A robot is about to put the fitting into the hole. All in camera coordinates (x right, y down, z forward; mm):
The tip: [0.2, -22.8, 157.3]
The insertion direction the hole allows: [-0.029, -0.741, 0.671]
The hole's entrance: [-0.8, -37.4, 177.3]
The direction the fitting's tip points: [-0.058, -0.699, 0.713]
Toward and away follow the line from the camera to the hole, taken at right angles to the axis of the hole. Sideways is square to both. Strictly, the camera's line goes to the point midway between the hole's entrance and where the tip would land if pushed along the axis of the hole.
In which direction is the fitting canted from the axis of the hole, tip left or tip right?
left

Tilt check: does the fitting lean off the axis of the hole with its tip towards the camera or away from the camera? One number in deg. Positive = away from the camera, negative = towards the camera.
3.3

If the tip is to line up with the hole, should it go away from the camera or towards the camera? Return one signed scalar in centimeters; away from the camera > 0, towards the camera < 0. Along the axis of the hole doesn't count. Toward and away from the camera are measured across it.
0.50
